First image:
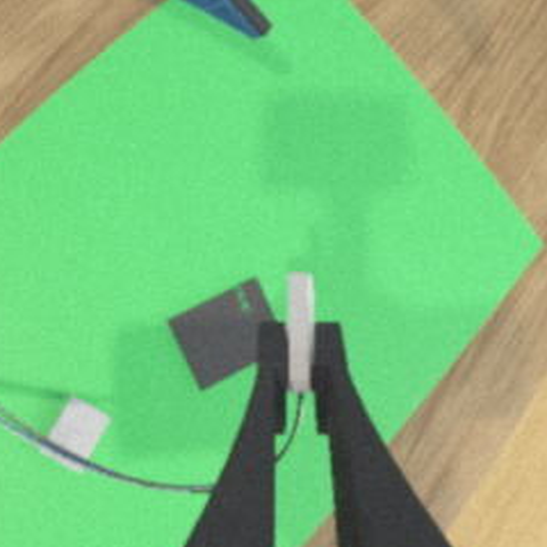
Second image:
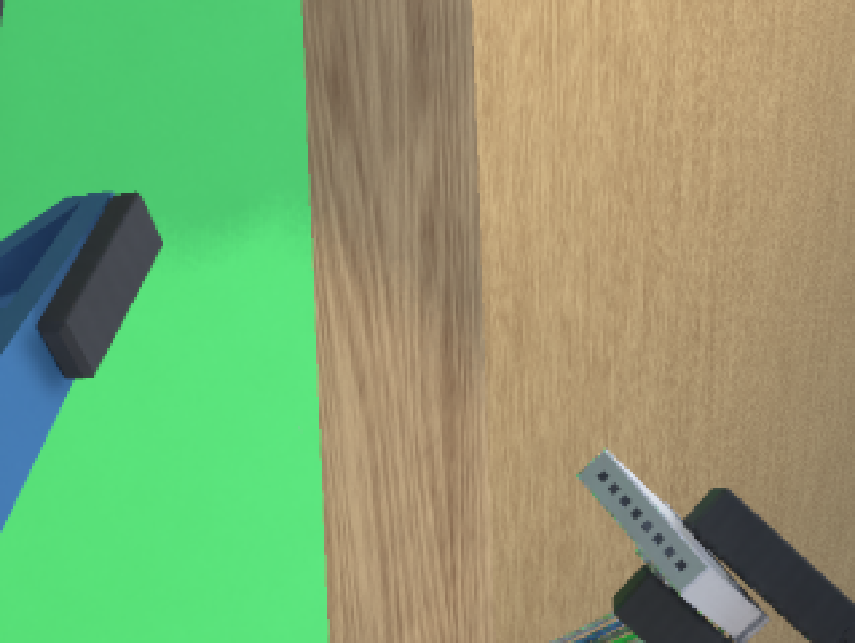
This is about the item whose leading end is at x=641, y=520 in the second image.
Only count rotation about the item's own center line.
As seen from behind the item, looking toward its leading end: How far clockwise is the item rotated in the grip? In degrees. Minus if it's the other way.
-6.0
